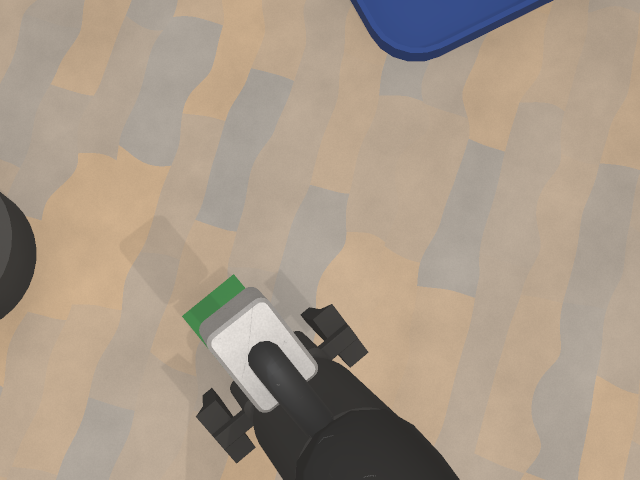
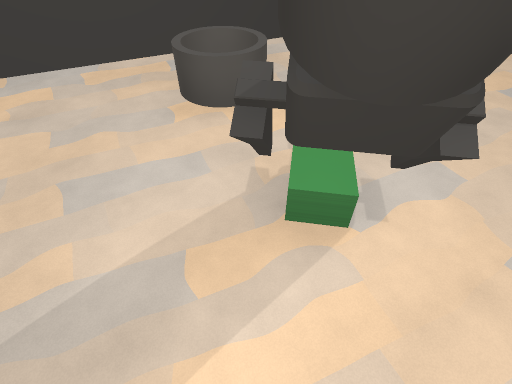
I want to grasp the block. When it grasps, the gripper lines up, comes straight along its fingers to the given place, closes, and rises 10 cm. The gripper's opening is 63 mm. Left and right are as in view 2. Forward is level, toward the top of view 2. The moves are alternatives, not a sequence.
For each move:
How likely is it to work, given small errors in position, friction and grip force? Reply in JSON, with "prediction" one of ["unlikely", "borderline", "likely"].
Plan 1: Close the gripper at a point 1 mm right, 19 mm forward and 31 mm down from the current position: {"prediction": "likely"}
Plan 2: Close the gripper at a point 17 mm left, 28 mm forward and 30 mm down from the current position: {"prediction": "unlikely"}
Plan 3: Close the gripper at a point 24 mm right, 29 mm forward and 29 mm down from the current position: {"prediction": "unlikely"}
